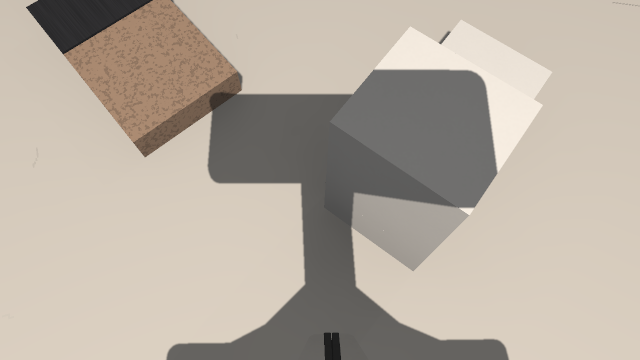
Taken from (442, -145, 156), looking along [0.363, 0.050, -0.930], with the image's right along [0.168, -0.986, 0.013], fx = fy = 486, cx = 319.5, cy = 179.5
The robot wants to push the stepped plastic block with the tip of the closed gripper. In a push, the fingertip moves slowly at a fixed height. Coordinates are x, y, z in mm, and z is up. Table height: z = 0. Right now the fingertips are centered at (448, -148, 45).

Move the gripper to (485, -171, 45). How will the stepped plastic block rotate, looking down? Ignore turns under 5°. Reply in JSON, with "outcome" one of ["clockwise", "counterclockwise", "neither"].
{"outcome": "counterclockwise"}

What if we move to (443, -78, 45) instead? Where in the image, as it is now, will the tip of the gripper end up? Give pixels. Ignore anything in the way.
(18, 311)

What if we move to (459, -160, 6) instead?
(372, 319)

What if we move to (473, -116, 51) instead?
(214, 202)

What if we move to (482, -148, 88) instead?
(373, 111)
